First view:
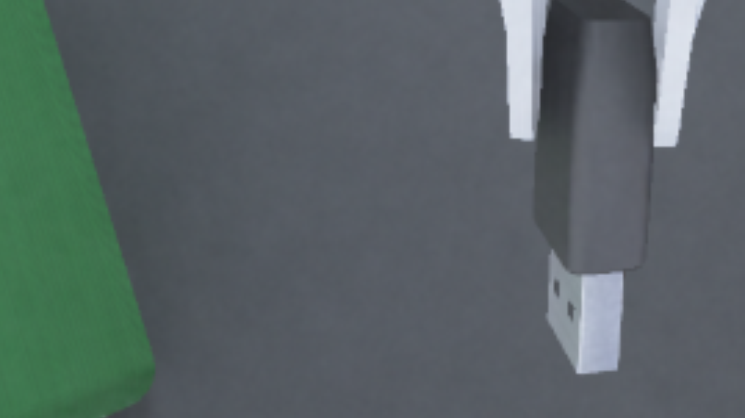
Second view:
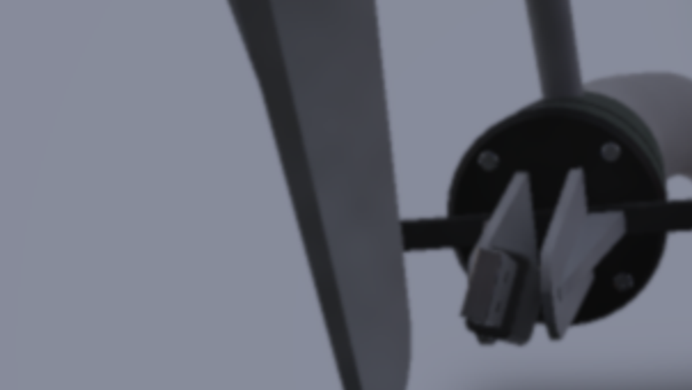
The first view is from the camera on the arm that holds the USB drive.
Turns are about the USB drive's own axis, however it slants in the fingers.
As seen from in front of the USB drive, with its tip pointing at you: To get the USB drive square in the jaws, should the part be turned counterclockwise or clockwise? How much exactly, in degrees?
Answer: Counterclockwise, 19°
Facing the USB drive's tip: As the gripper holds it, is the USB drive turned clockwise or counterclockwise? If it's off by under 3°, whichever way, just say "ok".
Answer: Clockwise
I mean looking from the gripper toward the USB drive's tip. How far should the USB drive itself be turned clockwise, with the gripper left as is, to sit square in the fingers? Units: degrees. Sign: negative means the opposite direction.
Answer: 19
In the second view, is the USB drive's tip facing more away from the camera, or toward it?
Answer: Toward
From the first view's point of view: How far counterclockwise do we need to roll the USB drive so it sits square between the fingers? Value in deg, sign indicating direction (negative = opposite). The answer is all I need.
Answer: -19
